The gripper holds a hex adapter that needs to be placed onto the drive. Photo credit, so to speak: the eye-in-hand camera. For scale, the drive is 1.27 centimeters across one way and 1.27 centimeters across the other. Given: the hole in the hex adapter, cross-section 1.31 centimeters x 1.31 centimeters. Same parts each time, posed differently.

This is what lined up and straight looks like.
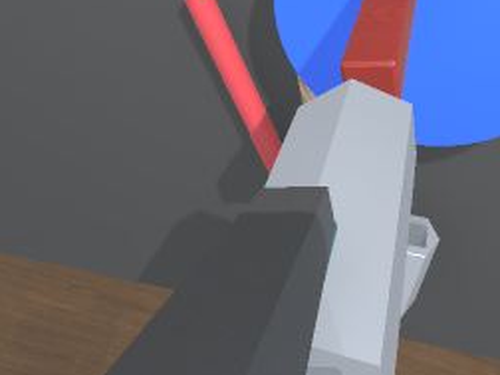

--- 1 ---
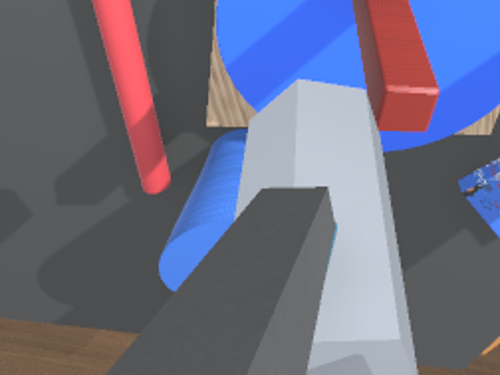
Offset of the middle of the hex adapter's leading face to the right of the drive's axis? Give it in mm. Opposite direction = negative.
-18.4
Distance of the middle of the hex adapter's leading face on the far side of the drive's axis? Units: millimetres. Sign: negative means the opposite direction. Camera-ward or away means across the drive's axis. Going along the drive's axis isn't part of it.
-4.8
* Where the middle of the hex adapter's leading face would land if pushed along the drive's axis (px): [317, 111]
